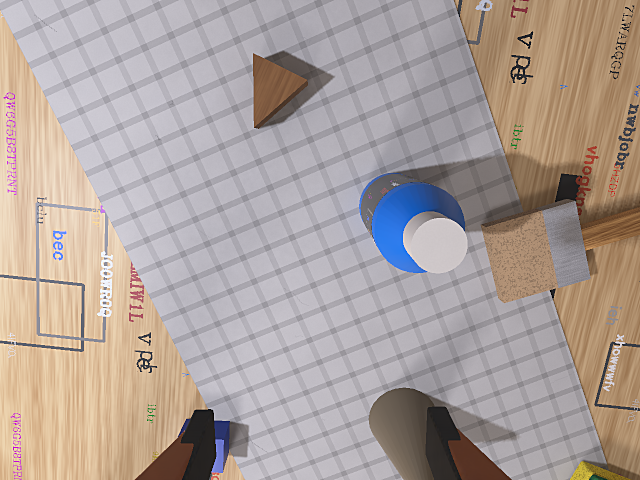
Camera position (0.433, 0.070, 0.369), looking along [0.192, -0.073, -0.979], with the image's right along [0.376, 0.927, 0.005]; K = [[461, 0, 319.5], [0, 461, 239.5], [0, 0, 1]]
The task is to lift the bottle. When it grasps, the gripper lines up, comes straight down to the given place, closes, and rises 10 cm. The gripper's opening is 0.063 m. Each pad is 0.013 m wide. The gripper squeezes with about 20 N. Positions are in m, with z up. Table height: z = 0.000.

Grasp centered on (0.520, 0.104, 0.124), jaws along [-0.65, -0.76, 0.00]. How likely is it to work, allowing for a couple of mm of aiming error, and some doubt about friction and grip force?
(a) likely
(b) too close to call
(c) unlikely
c

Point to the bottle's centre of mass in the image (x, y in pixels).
(406, 218)
